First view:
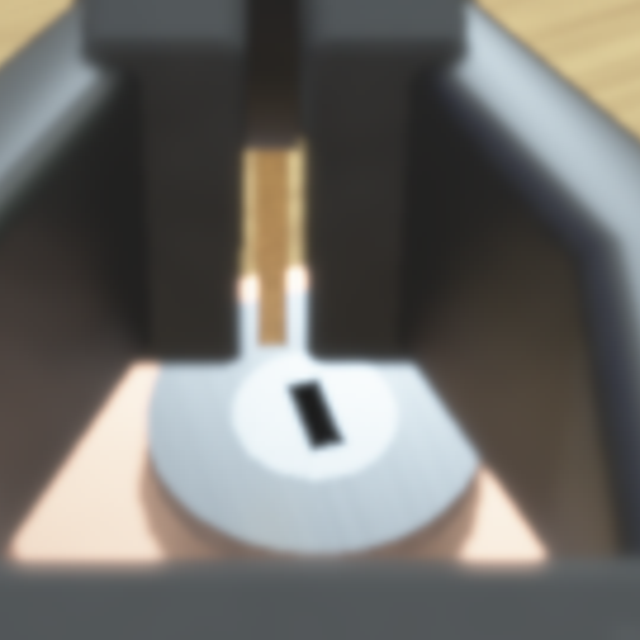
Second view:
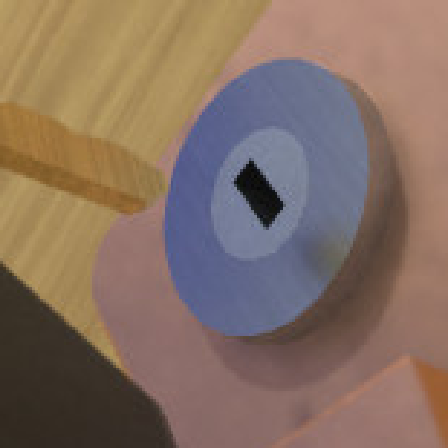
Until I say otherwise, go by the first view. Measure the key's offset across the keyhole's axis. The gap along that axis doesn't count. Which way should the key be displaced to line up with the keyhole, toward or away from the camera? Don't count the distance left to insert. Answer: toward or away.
away

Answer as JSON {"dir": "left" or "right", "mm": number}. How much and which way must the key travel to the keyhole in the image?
{"dir": "right", "mm": 3.4}

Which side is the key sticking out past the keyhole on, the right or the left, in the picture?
left

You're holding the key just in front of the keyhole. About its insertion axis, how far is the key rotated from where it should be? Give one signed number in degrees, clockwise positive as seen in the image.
+16°

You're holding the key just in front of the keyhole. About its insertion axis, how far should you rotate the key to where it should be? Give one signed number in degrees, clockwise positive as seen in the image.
-16°

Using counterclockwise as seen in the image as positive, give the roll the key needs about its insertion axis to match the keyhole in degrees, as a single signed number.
16
